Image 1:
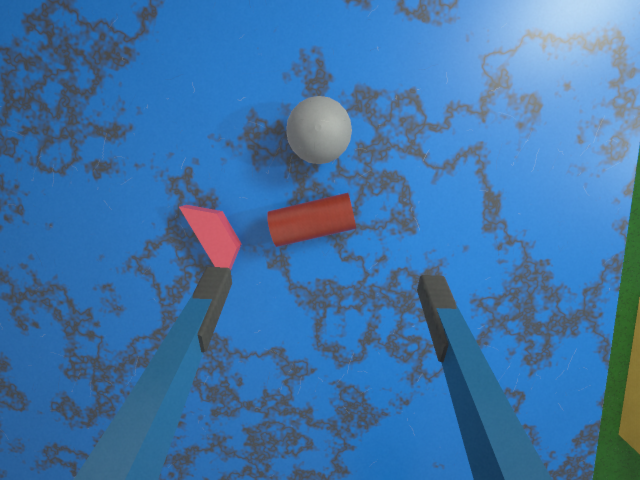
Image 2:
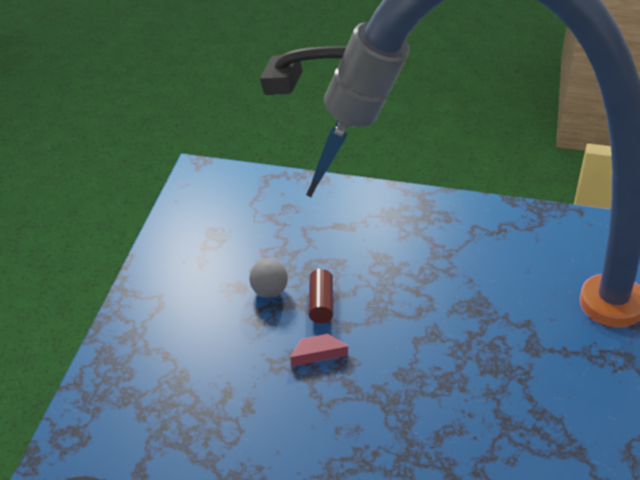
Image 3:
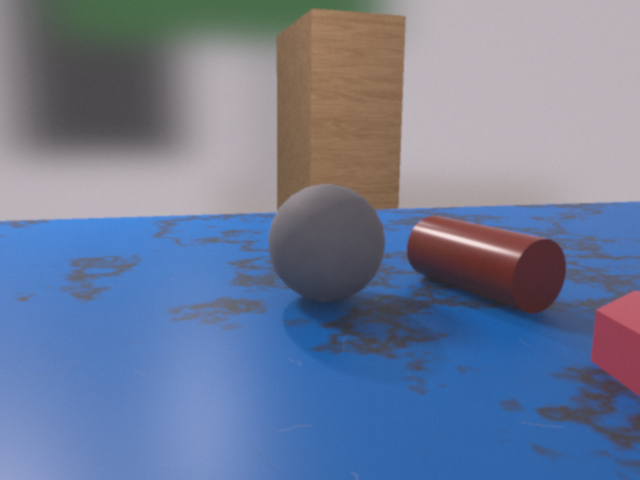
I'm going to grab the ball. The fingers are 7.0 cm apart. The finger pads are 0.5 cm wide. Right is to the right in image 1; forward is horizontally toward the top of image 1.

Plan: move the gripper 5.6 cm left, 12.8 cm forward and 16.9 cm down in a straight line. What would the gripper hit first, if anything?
Nothing
